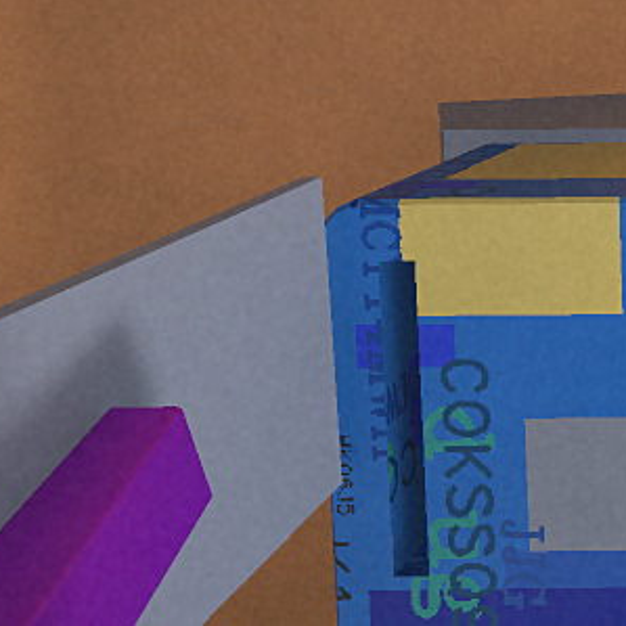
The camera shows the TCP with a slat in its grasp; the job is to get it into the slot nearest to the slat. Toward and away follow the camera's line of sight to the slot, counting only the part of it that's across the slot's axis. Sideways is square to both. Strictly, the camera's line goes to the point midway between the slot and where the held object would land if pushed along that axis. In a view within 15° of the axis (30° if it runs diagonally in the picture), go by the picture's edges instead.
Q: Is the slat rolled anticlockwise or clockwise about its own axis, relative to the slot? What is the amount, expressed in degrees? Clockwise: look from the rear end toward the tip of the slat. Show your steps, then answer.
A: Across its tip, its midline runs from [312, 176] to [333, 482]
Matched to the slot, that would run from [312, 176] to [333, 482]
So it's rolled about 0°
So: 0°
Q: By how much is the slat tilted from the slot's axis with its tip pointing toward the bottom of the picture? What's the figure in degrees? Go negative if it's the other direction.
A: -2
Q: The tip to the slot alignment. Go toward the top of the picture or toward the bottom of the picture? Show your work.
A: Tip at [323, 331], slot at [404, 421]
Gap along the axis ≈ 2.8 mm
Pushed straight in, it lands at [336, 324]
Its miss has a component of 118.5 px toward the top of the picture
Scale that way ≈ 8.66 px/mm
Offset = 118.5 / 8.66 = 13.7 mm
So: down
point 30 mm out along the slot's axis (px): [259, 548]
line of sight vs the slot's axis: 31°
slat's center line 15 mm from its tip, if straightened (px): [247, 378]
